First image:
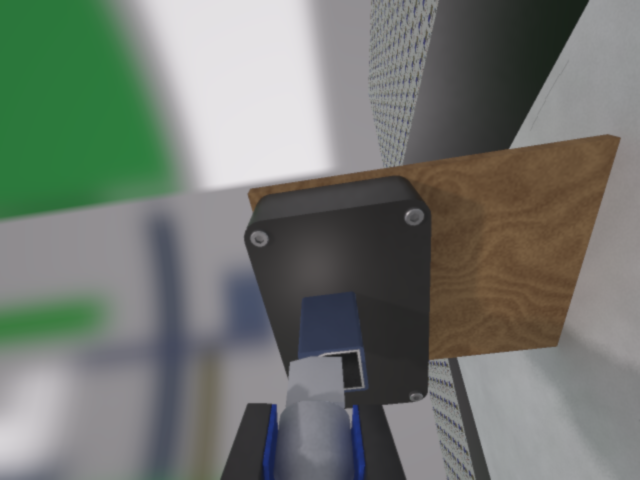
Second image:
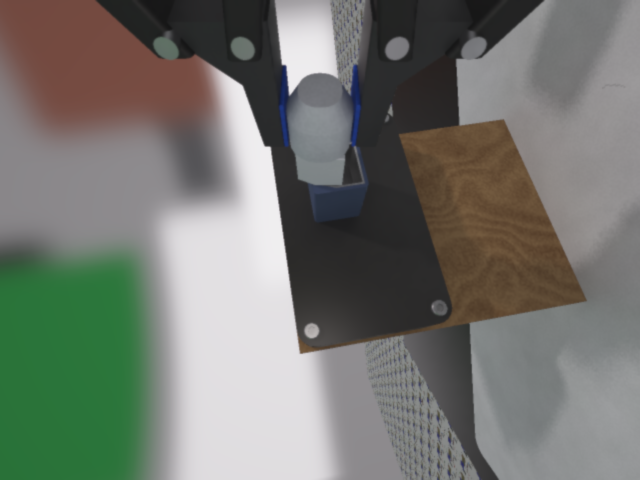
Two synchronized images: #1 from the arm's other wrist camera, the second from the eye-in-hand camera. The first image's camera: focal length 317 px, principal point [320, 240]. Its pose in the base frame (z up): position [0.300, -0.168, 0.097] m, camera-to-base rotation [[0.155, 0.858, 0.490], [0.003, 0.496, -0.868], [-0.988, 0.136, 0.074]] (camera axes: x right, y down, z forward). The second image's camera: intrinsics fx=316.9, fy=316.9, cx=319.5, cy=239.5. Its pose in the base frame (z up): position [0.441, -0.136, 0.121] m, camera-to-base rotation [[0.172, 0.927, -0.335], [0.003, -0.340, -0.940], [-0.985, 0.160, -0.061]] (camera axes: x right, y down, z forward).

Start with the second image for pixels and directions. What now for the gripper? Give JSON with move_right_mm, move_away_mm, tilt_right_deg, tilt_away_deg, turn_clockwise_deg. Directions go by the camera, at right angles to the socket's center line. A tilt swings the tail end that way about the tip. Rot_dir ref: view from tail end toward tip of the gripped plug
{"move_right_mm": 5.7, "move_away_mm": 0.8, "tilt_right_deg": 0, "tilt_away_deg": -2, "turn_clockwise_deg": -10}
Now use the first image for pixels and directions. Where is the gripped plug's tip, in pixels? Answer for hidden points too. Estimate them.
[315, 374]
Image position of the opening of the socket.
[334, 372]
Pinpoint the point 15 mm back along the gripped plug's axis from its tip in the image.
[314, 423]
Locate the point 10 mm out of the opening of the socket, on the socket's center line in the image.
[336, 403]
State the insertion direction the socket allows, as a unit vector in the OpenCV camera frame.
[0.00, -0.50, 0.87]
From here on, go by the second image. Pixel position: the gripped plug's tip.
[319, 166]
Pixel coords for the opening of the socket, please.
[336, 165]
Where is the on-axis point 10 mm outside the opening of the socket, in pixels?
[338, 147]
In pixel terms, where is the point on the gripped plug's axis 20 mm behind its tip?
[319, 125]
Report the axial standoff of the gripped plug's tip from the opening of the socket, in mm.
0.4
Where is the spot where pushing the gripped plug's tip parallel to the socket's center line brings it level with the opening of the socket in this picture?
[319, 166]
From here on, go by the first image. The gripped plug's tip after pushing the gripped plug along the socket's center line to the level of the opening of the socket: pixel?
[315, 373]
